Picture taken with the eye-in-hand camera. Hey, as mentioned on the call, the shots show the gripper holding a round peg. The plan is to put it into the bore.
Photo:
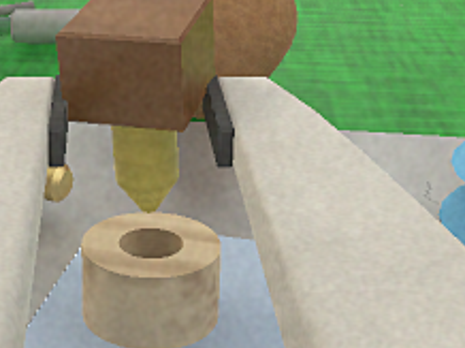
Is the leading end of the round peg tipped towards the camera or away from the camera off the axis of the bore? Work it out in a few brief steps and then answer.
Leading end at (149, 208)
30 mm back along its center line: (137, 32)
If it were straight, that would be at (151, 24)
The difference has a component of 6.2 px towards the camera
At about 1.86 px/mm, that's 6.2 / 1.86 = 3.3 mm
Its top leans asin(3.3 / 30) = 6° that way, so its leading end points away from the camera
So: away
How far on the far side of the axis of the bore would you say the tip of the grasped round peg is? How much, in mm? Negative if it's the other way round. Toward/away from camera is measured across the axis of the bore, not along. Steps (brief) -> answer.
Leading end at (149, 208), bore at (151, 243)
Gap along the axis ≈ 10.8 mm
Pushed straight in, it lands at (148, 269)
Its miss has a component of 26.5 px towards the camera
Scale that way ≈ 2.9 px/mm
Offset = 26.5 / 2.9 = 9.1 mm
So: -9.1
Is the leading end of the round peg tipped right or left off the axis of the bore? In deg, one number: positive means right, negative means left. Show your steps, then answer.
Leading end at (149, 208)
30 mm back along its center line: (137, 32)
If it were straight, that would be at (151, 24)
The difference has a component of 13.7 px left
At about 6.84 px/mm, that's 13.7 / 6.84 = 2.0 mm
Its top leans asin(2.0 / 30) = 4° that way, so its leading end points right
So: 4
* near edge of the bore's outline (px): (150, 258)
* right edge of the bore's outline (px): (183, 243)
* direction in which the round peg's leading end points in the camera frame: [0.07, 0.89, 0.44]
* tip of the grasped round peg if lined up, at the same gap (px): (152, 184)
